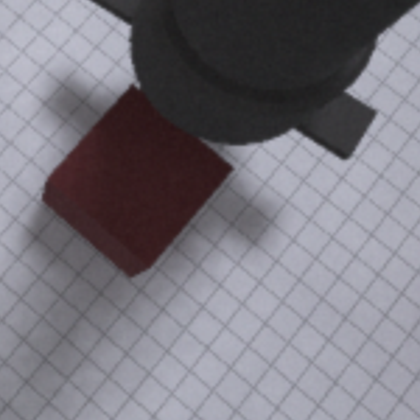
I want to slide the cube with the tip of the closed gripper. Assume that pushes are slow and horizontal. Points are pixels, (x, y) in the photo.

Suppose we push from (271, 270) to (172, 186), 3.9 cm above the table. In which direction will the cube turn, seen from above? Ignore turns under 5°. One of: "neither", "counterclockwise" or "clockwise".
counterclockwise
